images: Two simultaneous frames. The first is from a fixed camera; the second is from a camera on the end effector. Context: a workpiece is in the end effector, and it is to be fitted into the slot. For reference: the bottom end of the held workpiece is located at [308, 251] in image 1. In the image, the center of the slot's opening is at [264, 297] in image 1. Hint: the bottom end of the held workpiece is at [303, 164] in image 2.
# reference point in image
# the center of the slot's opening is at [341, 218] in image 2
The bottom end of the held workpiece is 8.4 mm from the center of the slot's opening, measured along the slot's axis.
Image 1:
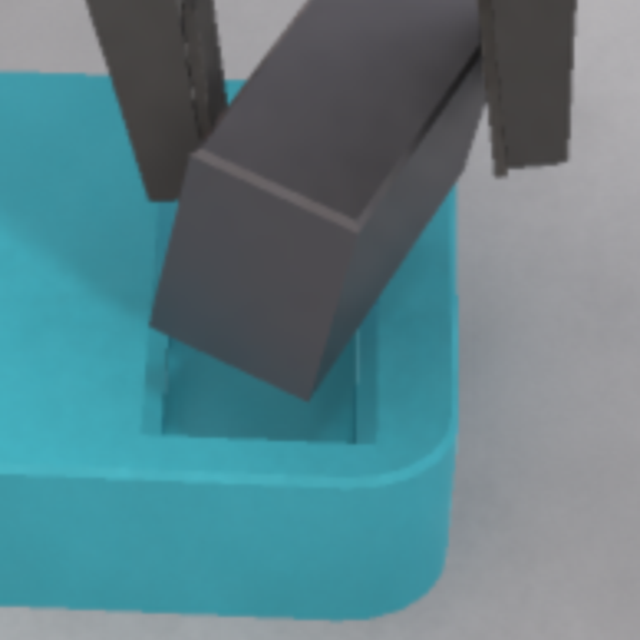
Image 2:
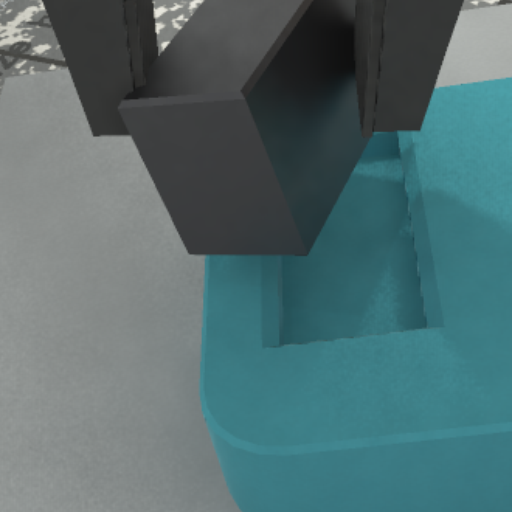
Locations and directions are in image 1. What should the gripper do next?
Tilt the workpiece's top 9° left and 6° farther from the camera, pivoting on its lower end. Roll it 22° counterclockwise, as seen from its top. Shift the workpiece 4.3 mm left and 3.0 mm farther from the camera. Then guide it straight in.
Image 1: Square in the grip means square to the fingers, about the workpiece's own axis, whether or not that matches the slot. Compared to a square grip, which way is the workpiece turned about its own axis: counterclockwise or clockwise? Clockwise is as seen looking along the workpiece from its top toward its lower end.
Clockwise
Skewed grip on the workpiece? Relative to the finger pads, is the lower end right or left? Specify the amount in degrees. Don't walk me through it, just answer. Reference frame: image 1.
Left, 18°
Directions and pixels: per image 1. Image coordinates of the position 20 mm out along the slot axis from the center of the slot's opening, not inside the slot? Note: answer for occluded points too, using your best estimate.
[271, 138]
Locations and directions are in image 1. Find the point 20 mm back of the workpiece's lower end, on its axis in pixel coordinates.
[350, 105]
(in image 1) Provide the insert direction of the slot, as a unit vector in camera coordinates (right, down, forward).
[0.00, 0.72, 0.69]
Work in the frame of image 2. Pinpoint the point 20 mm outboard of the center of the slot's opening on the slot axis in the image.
[324, 106]
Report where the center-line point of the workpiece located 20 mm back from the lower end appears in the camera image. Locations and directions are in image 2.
[256, 40]
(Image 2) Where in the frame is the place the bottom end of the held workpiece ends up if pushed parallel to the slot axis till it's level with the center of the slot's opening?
[311, 208]
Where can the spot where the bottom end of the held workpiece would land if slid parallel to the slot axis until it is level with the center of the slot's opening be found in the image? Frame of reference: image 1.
[305, 316]
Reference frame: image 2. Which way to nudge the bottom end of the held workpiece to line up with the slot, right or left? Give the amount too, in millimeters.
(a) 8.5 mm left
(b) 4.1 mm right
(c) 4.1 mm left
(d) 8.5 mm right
b
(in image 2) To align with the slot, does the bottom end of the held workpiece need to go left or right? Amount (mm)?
Right, 4.1 mm
